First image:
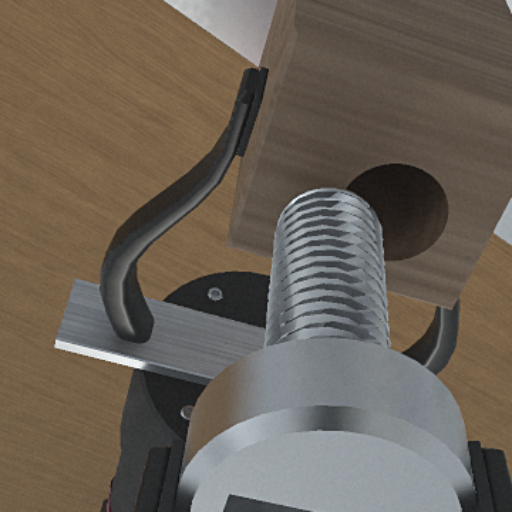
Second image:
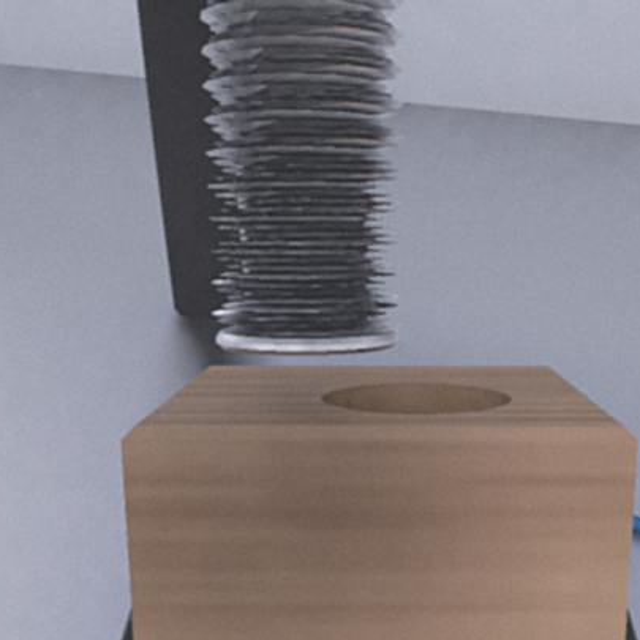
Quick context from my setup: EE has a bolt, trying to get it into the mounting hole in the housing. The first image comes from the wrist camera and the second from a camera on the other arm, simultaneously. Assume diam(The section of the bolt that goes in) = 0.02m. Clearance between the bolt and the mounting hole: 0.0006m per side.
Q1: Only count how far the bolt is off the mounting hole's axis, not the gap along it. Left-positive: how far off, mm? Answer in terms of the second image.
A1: 12 mm

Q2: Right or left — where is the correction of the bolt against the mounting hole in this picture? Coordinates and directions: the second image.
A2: Right

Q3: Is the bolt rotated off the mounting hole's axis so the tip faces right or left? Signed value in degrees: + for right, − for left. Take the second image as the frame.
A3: 0

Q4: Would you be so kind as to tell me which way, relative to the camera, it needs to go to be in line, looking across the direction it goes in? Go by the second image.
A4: Away from the camera
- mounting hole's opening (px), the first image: [392, 214]
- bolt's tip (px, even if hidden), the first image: [328, 231]
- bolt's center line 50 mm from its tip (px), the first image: [326, 415]
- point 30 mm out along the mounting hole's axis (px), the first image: [402, 307]
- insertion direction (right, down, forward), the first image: [0.01, -0.65, 0.76]
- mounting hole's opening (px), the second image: [416, 397]
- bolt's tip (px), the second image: [308, 345]
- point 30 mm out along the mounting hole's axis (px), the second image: [418, 112]
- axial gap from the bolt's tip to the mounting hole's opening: 6 mm
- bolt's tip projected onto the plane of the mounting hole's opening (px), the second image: [309, 403]
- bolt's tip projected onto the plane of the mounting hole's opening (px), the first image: [328, 214]
